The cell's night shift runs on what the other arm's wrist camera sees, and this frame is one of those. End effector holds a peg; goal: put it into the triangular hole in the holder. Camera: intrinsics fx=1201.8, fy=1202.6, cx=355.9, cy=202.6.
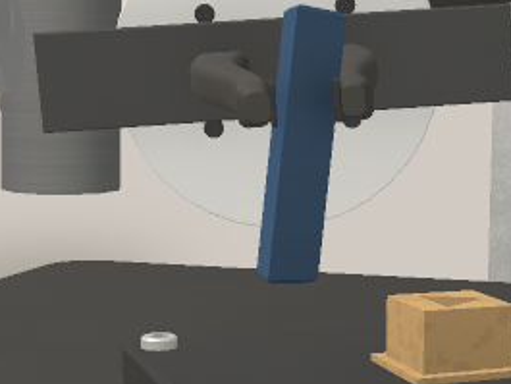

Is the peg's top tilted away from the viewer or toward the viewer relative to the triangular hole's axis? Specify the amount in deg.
2° away

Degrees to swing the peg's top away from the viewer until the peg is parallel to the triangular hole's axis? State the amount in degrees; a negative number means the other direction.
-2

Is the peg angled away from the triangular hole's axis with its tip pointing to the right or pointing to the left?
Left

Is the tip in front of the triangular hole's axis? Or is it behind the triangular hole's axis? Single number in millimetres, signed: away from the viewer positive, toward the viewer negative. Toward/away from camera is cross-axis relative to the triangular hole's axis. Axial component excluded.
-17

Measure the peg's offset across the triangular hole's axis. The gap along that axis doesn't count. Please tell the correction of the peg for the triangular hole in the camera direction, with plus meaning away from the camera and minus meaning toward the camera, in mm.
+17 mm

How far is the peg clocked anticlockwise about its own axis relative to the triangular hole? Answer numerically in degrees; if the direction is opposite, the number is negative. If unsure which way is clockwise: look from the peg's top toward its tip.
-8

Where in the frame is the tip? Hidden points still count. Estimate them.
(280,280)

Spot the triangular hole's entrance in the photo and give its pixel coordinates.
(449,300)

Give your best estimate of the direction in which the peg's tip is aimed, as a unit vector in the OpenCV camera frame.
[-0.11, 0.99, 0.07]

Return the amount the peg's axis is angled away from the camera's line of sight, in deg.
82

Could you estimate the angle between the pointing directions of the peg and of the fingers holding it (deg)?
85

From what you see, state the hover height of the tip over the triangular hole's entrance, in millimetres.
6

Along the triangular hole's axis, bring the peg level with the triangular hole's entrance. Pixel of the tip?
(280,317)

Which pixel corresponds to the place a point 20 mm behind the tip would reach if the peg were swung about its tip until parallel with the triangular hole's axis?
(281,151)

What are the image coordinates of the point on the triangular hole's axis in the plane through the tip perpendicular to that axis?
(450,266)
